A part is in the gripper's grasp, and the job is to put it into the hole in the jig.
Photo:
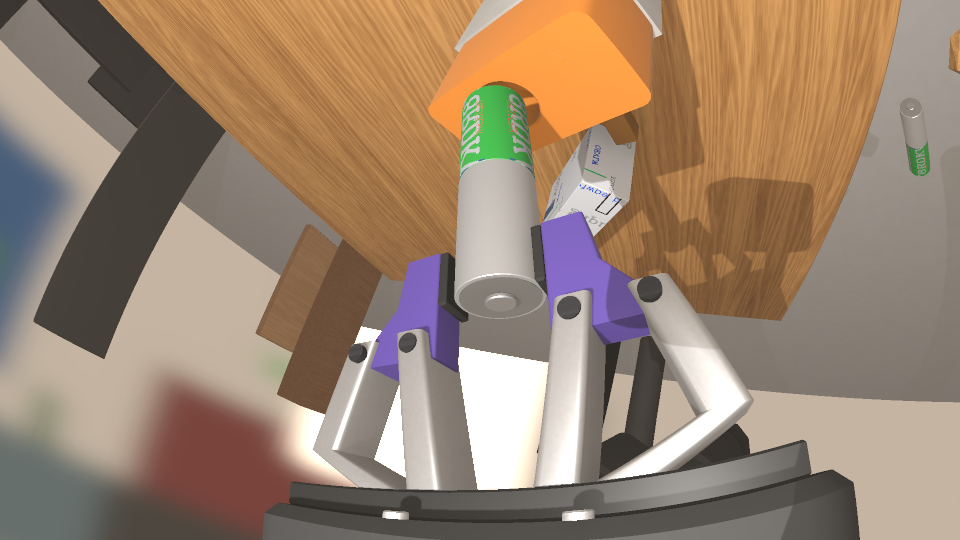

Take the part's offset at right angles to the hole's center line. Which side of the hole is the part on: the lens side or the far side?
the lens side

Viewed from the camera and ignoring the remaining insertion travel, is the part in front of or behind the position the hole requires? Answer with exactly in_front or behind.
in_front

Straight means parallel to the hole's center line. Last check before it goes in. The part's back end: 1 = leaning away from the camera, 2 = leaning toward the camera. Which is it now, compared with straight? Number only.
2

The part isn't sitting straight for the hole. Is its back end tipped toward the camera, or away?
Toward

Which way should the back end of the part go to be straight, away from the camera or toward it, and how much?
Away from the camera, 12 degrees.

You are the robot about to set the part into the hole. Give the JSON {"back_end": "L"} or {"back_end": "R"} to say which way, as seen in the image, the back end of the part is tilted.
{"back_end": "R"}

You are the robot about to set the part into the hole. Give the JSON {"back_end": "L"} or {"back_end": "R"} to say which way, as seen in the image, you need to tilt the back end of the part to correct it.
{"back_end": "L"}

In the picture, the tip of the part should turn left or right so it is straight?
right

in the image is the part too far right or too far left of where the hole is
too far left
